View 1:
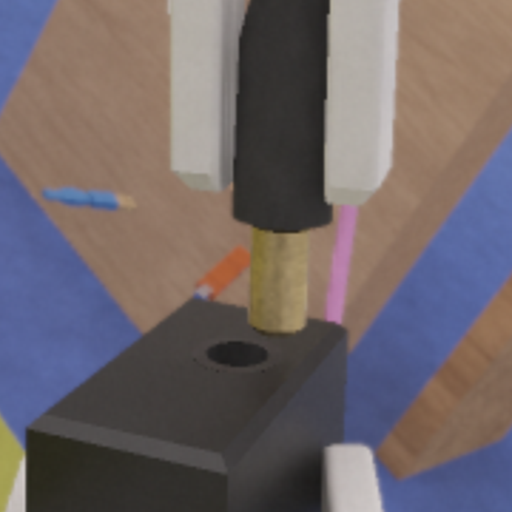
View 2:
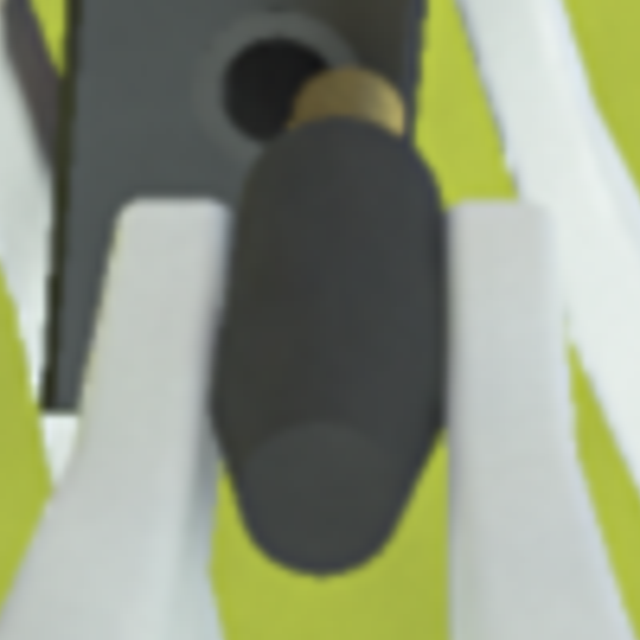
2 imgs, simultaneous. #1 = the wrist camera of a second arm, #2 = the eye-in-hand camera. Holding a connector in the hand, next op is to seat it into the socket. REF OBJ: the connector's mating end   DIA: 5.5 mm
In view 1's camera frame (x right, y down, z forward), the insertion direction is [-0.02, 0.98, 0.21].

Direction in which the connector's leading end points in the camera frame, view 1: [-0.04, 0.99, 0.15]
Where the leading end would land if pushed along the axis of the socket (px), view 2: [350, 88]
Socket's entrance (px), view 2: [278, 91]
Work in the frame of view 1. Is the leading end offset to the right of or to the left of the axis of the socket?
Right
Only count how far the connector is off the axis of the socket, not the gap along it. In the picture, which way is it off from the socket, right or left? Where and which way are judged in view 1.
right
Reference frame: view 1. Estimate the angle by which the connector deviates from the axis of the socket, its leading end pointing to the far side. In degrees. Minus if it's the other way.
-3
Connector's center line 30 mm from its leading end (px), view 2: [325, 433]
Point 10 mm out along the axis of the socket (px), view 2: [266, 187]
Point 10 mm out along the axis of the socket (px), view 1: [240, 254]
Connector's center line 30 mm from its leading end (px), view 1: [292, 13]
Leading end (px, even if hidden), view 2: [349, 114]
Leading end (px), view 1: [276, 330]
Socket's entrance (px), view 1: [237, 354]
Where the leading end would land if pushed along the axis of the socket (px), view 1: [275, 359]
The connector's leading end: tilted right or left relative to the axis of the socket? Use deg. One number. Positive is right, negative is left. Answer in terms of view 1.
-1
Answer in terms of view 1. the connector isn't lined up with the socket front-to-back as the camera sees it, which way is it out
forward, toward the camera
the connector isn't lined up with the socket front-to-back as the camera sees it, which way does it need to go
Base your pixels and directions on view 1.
back, away from the camera
